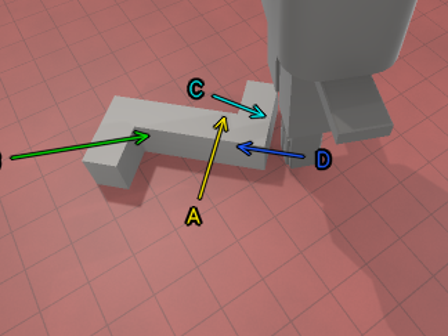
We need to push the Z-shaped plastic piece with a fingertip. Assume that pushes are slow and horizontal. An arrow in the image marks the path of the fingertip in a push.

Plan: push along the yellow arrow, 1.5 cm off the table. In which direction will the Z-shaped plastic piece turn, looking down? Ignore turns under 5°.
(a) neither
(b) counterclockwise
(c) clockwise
b
